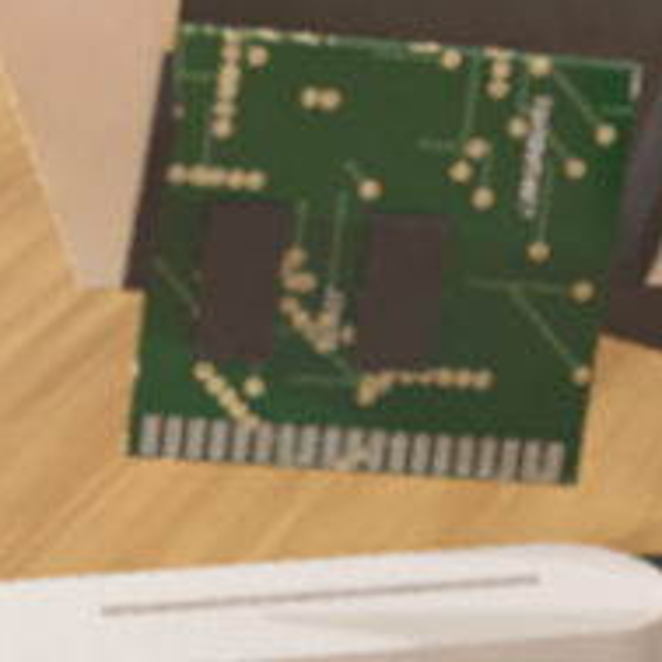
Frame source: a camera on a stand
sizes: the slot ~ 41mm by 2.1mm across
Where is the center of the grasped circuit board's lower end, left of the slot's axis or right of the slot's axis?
Right
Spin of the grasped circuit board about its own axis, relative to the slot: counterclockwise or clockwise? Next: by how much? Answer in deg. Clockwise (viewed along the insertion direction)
Clockwise, 9.9 degrees
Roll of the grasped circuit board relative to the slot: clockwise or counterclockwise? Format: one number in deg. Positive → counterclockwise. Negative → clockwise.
-9.9
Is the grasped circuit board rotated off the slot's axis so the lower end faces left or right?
Left
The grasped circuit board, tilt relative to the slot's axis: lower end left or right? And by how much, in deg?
Left, 3.4 degrees
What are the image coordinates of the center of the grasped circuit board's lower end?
[351, 469]
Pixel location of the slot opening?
[326, 594]
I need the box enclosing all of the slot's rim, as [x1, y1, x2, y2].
[99, 573, 546, 615]
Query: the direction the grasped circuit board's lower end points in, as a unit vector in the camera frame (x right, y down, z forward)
[-0.13, 0.96, 0.25]
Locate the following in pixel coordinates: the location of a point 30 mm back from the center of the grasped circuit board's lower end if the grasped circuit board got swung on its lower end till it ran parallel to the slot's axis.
[374, 147]
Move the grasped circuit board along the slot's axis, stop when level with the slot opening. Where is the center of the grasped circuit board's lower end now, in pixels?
[343, 595]
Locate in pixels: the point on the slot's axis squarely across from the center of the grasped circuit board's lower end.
[335, 468]
